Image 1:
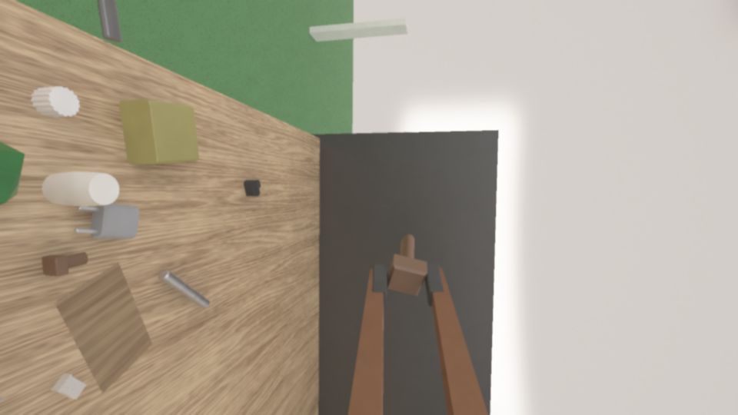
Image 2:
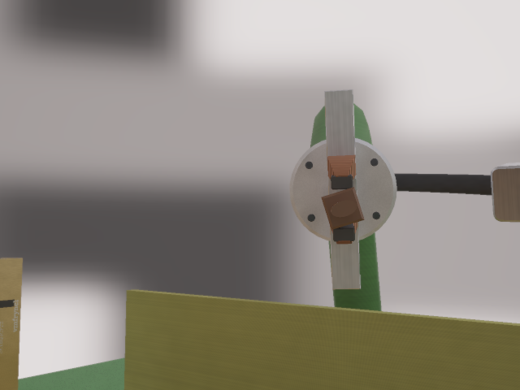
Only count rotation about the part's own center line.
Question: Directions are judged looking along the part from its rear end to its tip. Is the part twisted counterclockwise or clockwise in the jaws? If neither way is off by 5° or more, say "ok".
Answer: clockwise
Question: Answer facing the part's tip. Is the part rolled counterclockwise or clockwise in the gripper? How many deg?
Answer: counterclockwise, 15.0°
